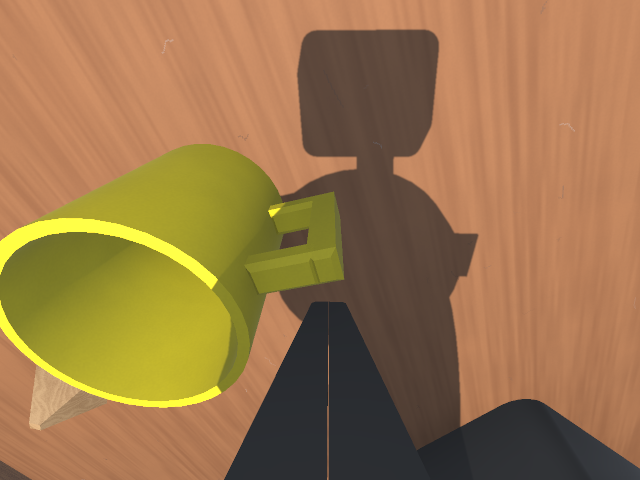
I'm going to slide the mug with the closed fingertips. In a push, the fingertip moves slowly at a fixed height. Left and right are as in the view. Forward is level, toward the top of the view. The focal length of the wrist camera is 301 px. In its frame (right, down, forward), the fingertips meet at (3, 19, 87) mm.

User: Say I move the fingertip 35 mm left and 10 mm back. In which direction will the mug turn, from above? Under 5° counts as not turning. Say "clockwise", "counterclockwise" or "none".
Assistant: clockwise

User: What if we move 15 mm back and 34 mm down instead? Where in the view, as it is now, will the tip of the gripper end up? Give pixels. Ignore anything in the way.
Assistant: (328, 277)

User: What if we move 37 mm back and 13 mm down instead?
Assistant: (327, 356)

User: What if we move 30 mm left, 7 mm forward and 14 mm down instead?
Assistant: (236, 256)
